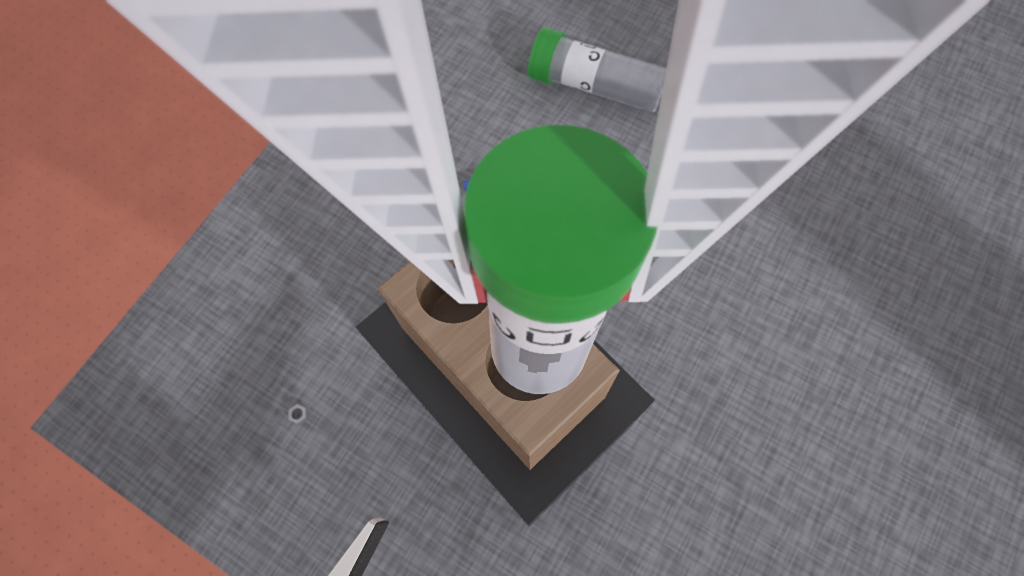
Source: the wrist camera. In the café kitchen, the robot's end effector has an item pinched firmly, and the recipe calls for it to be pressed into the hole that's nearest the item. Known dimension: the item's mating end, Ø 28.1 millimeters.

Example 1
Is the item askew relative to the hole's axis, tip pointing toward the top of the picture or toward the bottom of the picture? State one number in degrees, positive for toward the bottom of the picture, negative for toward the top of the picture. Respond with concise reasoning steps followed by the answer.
Tip at (539, 347)
50 mm back along its center line: (549, 284)
If it were straight, that would be at (541, 289)
The difference has a component of 5.0 px toward the top of the picture
At about 4.2 px/mm, that's 5.0 / 4.2 = 1.2 mm
Its top leans asin(1.2 / 50) = 1° that way, so its tip points toward the bottom of the picture
Answer: 1
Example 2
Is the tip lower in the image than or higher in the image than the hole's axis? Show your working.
Tip at (539, 347), hole at (525, 360)
Gap along the axis ≈ 42.7 mm
Pushed straight in, it lands at (537, 379)
Its miss has a component of 18.2 px toward the bottom of the picture
Scale that way ≈ 2.76 px/mm
Offset = 18.2 / 2.76 = 6.6 mm
Answer: Lower
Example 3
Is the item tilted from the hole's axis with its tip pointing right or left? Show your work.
Tip at (539, 347)
50 mm back along its center line: (549, 284)
If it were straight, that would be at (541, 289)
The difference has a component of 7.9 px right
At about 4.48 px/mm, that's 7.9 / 4.48 = 1.8 mm
Its top leans asin(1.8 / 50) = 2° that way, so its tip points left
Answer: Left
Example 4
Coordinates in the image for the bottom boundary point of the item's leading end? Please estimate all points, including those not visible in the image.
(539, 389)
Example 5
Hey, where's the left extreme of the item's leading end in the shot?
(496, 347)
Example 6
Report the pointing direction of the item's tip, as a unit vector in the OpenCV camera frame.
[-0.01, 0.37, 0.93]
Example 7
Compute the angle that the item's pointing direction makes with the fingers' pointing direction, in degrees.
7°
